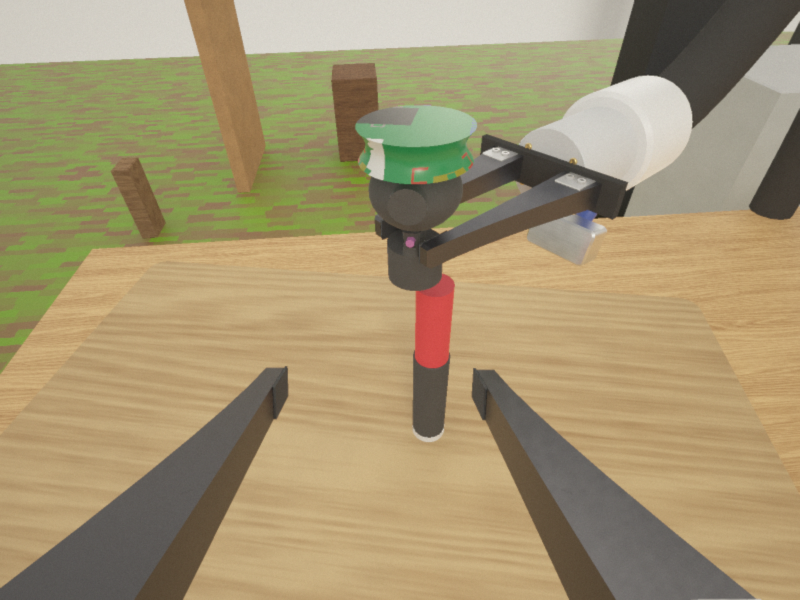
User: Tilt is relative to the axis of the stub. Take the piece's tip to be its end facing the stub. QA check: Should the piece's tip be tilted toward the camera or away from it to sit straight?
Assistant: The tip should be tilted 1.9° away from the camera.
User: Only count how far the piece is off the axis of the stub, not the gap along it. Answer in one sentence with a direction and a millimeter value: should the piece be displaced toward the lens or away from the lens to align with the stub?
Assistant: It should be displaced 8.7 mm away from the lens.
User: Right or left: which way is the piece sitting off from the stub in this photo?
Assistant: left
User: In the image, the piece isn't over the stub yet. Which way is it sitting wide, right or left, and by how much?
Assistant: Left, 12.1 mm
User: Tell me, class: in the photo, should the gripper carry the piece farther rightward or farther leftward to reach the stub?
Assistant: It should carry it farther rightward.
